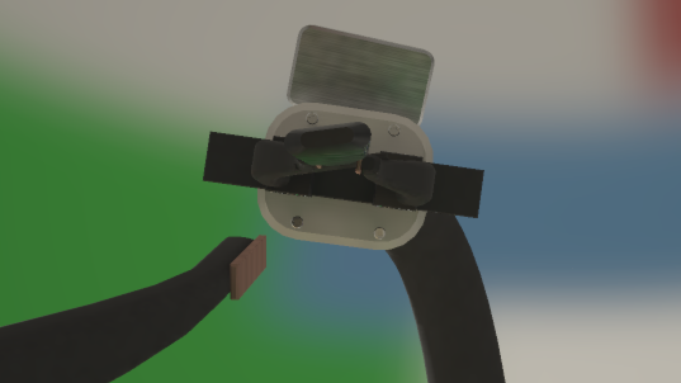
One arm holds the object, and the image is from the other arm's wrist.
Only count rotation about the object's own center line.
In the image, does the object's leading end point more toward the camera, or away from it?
Toward

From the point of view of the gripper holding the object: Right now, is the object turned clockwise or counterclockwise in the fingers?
Clockwise
